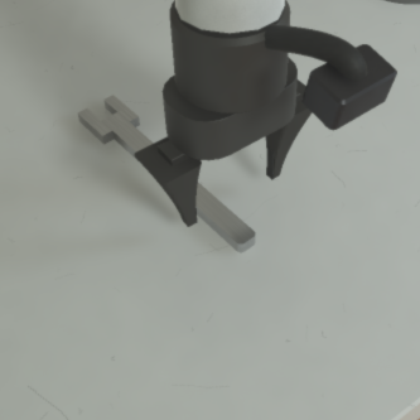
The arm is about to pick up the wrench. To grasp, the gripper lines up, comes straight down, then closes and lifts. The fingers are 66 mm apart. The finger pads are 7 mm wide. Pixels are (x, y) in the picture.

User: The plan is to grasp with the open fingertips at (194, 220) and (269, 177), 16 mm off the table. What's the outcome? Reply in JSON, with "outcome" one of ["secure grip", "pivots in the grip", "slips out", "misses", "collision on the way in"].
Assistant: {"outcome": "misses"}
